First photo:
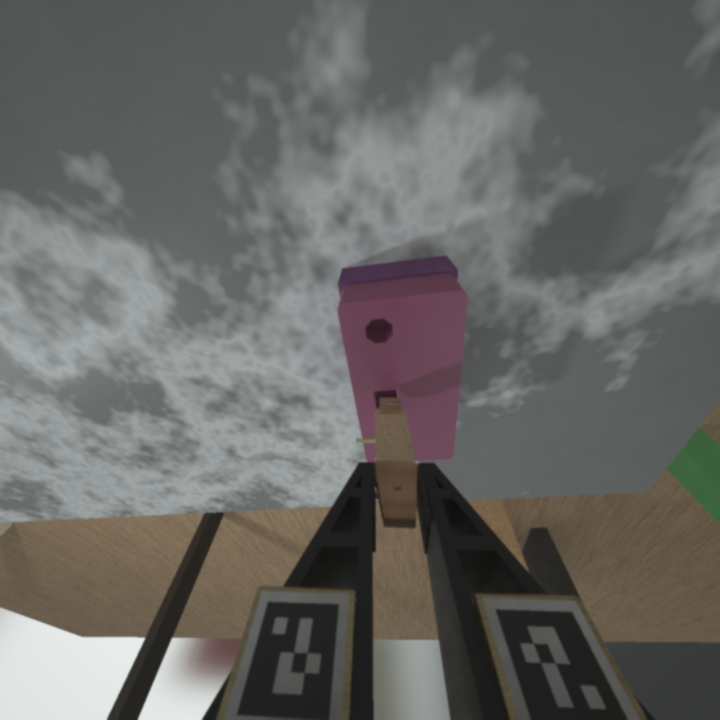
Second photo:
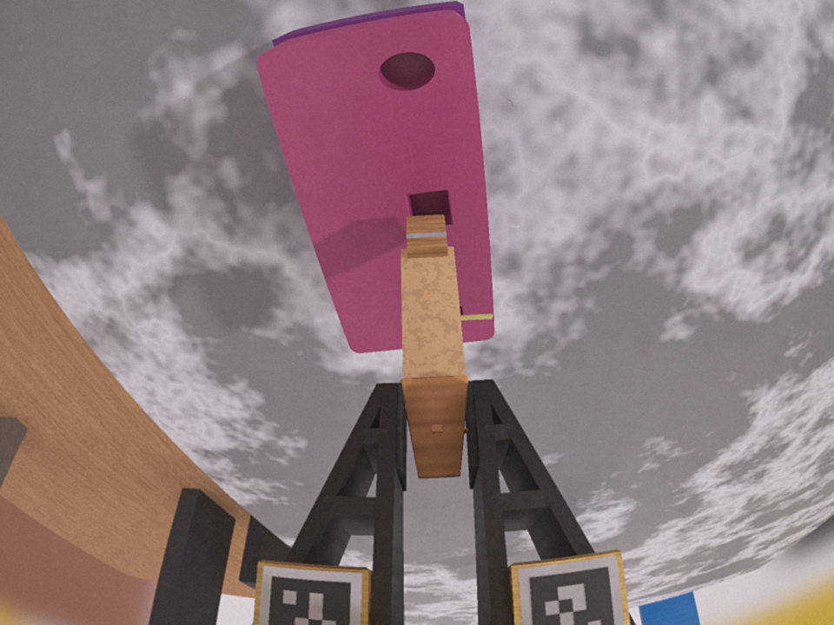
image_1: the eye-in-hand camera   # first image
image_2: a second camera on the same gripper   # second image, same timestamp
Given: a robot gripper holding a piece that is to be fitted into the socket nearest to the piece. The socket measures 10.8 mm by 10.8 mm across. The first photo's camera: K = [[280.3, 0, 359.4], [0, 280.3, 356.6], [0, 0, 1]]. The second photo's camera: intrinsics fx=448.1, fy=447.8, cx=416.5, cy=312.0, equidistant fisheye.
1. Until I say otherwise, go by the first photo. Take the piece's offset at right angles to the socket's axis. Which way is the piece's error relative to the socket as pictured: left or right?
Right

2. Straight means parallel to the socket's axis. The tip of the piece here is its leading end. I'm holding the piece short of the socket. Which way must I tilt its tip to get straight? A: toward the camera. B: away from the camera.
A

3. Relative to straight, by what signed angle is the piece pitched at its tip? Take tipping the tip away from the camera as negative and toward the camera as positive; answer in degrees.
-17°

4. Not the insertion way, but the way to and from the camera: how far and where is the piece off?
1.3 mm too close to the camera

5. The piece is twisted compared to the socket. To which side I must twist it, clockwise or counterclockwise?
Counterclockwise

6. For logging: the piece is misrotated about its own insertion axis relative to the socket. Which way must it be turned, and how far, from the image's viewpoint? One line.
counterclockwise 6 degrees
